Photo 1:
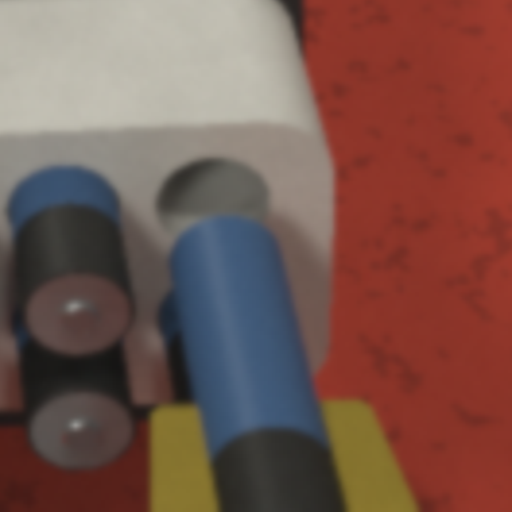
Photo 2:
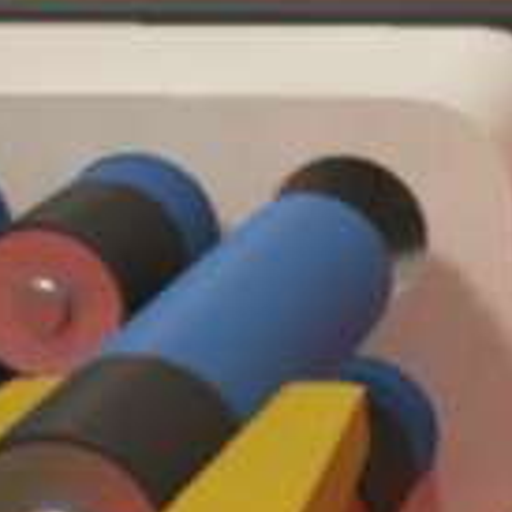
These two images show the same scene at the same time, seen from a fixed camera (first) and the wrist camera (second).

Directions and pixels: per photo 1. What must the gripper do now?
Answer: It's lined up and straight, so slide it straight in.
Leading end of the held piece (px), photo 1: (224, 257)
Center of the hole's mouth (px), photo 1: (212, 203)
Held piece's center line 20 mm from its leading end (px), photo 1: (248, 367)
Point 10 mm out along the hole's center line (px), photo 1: (224, 253)
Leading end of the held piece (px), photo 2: (313, 272)
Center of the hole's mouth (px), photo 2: (347, 233)
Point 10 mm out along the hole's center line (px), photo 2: (314, 268)
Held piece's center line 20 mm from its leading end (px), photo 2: (232, 357)
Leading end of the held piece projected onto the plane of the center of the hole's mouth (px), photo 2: (347, 234)
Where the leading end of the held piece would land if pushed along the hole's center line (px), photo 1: (212, 204)
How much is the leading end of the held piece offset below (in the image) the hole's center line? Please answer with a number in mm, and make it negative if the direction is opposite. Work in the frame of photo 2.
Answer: 0.1
